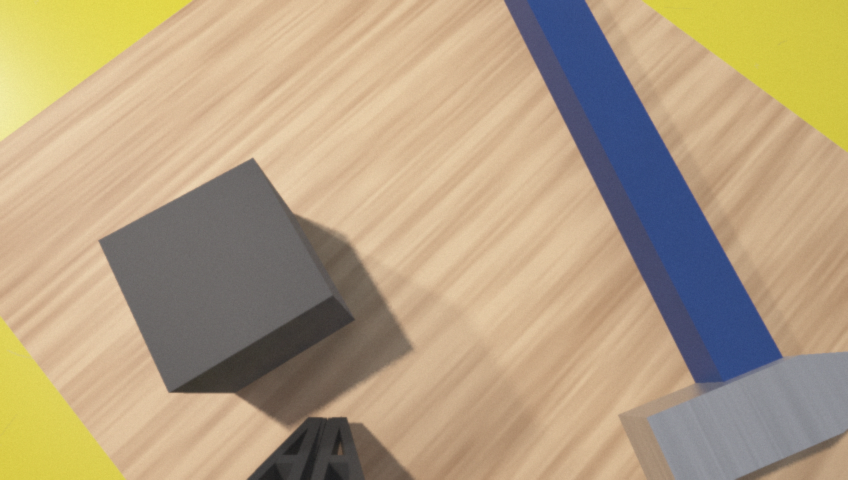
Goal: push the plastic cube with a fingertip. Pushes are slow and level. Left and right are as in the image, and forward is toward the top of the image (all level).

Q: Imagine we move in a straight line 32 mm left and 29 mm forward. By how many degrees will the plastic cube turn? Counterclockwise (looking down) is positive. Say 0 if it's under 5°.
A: -26
